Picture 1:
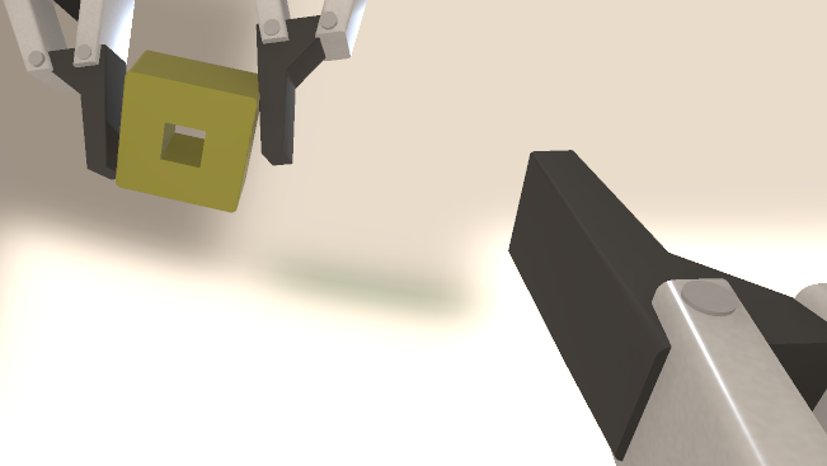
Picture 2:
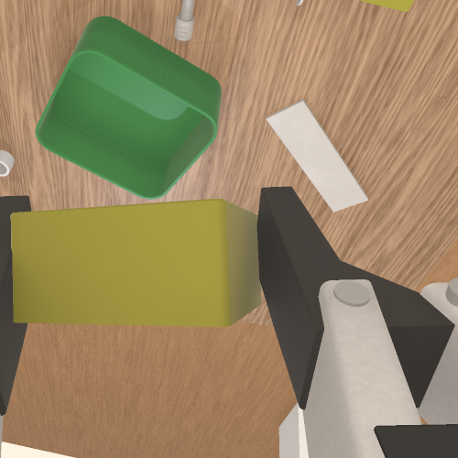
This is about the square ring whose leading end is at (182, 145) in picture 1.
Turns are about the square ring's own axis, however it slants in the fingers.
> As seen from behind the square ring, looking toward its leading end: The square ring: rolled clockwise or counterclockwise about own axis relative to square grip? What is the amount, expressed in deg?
Counterclockwise, 19.5°
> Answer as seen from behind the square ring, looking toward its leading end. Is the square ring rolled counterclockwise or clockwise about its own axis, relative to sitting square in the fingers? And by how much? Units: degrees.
Counterclockwise, 19.5°
